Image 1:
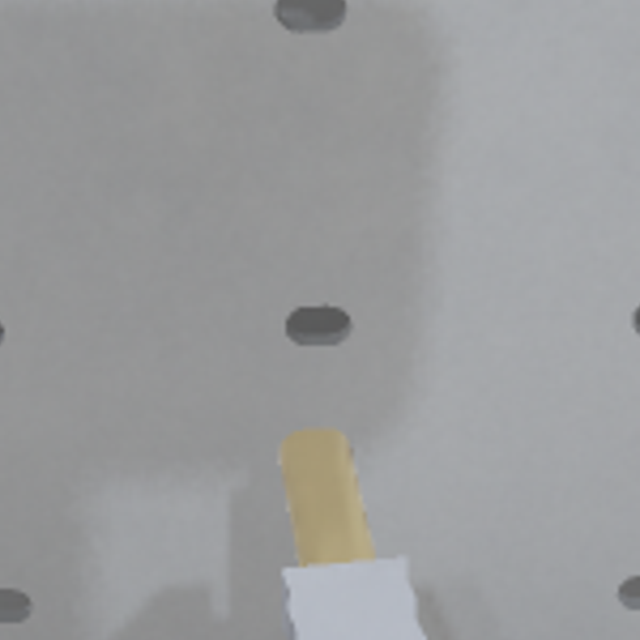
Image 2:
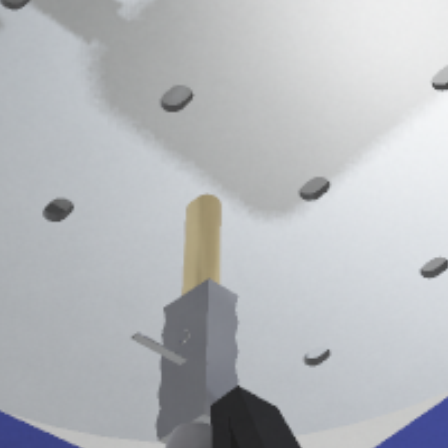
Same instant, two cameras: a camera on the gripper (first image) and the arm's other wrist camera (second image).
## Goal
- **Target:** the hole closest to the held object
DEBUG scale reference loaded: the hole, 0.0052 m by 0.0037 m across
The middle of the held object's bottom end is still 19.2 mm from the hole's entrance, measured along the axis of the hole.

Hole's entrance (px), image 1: [318, 326]
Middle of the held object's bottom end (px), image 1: [314, 448]
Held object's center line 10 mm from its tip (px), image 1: [334, 546]
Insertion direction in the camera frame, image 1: [-0.01, -0.42, 0.91]
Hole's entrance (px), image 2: [176, 98]
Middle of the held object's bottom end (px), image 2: [203, 205]
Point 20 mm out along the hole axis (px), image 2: [182, 199]
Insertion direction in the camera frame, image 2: [-0.07, -0.53, 0.84]
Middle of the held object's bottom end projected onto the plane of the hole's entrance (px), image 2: [195, 109]
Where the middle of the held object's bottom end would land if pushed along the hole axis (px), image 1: [313, 290]
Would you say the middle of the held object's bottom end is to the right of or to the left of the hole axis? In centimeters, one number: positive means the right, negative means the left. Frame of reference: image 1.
-0.04
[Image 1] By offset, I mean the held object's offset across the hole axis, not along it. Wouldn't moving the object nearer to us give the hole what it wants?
No
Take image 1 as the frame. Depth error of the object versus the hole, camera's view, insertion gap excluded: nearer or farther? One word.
nearer
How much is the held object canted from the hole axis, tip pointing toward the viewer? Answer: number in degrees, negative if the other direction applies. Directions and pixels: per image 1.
0
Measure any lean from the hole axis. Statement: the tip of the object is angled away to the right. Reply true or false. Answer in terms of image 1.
false
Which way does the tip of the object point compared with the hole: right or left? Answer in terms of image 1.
Left
